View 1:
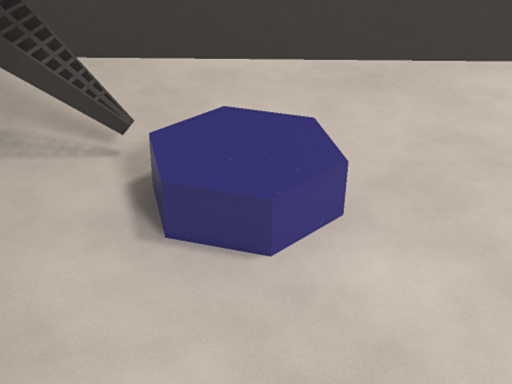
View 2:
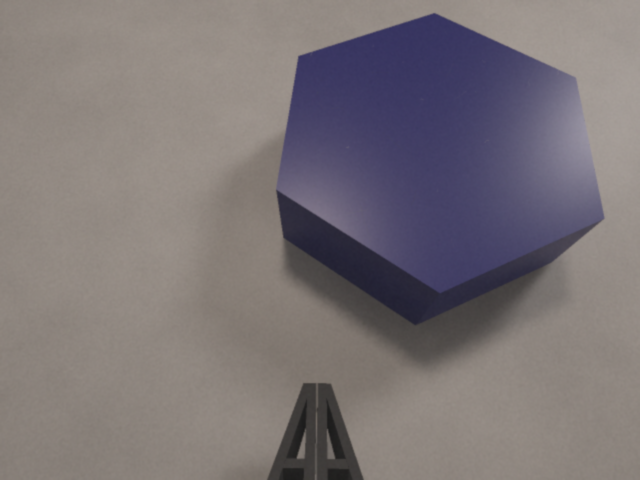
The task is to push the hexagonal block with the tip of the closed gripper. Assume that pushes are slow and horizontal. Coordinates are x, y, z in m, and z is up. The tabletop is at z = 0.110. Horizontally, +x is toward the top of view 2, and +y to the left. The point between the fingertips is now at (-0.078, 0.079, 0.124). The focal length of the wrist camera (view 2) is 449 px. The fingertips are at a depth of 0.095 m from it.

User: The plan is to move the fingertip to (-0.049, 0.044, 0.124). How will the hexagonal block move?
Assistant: It slides, and turns counterclockwise by about 15° (seen from above).

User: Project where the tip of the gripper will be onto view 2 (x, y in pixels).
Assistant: (462, 270)
